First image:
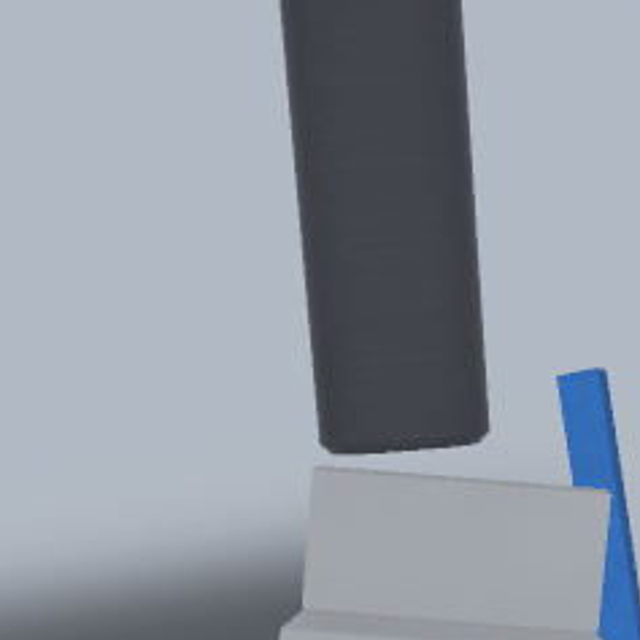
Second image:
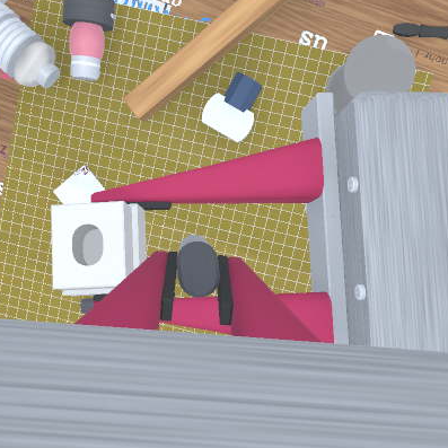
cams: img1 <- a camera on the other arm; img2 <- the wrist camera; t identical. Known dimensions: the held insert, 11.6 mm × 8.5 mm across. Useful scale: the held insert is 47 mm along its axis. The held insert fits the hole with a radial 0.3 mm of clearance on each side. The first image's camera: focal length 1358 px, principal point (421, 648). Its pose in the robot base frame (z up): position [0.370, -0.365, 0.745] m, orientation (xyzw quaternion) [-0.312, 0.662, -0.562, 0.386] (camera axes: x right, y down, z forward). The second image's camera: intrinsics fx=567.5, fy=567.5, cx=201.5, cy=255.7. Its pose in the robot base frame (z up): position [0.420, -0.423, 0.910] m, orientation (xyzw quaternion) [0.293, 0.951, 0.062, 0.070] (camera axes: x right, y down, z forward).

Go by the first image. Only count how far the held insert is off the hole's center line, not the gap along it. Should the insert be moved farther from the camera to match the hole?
Yes

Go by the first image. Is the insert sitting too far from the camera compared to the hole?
No

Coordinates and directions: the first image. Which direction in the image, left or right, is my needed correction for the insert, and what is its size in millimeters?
Right, 4.3 mm

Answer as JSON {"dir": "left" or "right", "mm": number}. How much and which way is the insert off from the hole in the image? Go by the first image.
{"dir": "left", "mm": 4.3}

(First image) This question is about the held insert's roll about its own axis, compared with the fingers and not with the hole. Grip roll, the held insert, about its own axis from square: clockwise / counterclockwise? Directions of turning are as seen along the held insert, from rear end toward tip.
counterclockwise

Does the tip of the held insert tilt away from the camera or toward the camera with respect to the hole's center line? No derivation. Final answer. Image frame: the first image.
away

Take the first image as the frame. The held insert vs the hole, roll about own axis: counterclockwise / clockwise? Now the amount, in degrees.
4° counterclockwise

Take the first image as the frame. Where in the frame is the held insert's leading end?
(405, 448)

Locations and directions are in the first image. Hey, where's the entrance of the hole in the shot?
(458, 480)

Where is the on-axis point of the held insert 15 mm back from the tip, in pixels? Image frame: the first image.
(387, 217)

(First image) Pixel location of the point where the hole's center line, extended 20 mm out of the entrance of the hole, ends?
(477, 255)

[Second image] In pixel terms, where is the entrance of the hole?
(87, 244)

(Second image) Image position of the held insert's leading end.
(194, 254)

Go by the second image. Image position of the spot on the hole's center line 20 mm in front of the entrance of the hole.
(65, 236)

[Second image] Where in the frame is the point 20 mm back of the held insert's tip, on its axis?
(196, 259)

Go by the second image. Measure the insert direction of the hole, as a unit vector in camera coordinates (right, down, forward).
[0.08, 0.09, 0.99]

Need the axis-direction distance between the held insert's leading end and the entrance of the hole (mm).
1.0

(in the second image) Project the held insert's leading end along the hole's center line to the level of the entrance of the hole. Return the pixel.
(195, 254)

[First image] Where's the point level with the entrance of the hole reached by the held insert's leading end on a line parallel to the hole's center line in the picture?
(404, 463)
